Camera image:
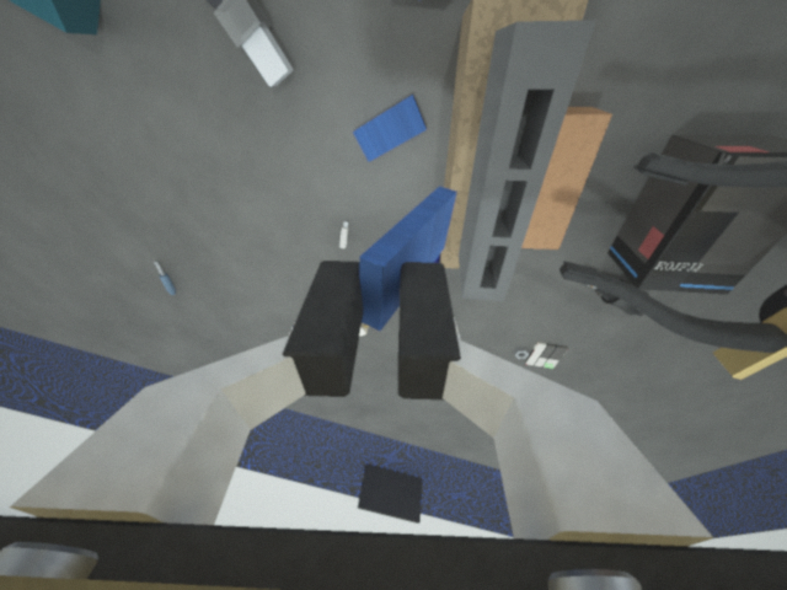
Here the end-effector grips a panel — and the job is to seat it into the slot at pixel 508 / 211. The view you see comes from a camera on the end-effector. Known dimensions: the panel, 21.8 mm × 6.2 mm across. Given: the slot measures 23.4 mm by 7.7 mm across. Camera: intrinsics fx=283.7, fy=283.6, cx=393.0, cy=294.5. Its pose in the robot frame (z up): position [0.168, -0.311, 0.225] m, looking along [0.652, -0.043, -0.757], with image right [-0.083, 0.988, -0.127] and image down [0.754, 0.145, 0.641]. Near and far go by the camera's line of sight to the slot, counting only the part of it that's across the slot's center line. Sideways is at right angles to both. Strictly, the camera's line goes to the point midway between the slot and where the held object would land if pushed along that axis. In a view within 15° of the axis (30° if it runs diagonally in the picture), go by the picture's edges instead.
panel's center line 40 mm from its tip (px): (383, 283)
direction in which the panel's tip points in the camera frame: [0.48, -0.58, 0.65]
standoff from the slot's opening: 17.9 mm
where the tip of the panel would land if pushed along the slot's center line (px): (441, 199)
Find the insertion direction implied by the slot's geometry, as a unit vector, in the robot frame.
[0.00, 0.00, -1.00]
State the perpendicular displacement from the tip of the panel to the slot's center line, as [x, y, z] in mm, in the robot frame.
[1.2, 26.5, 0.0]
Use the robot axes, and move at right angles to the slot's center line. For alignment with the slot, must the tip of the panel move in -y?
no
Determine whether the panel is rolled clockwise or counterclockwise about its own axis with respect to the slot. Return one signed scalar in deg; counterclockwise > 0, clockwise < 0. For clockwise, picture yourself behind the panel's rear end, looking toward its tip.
-5
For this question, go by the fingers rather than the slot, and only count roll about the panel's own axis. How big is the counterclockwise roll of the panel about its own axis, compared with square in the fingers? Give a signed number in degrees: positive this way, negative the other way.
-5
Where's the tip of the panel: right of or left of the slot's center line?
left
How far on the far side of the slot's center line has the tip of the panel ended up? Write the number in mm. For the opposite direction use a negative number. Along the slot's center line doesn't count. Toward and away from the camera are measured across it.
-13.0
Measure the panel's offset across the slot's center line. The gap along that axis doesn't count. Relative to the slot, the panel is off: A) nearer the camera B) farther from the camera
A
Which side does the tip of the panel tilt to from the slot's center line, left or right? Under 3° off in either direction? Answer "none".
right
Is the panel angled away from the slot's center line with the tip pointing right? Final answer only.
yes
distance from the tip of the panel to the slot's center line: 26.5 mm
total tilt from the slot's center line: 22°
